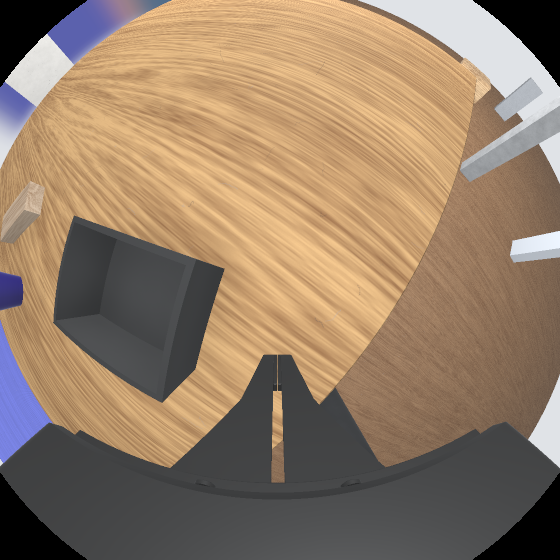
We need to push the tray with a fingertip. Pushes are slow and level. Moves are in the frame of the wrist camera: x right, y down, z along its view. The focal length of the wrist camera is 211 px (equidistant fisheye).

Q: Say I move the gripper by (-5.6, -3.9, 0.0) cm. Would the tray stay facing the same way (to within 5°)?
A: No
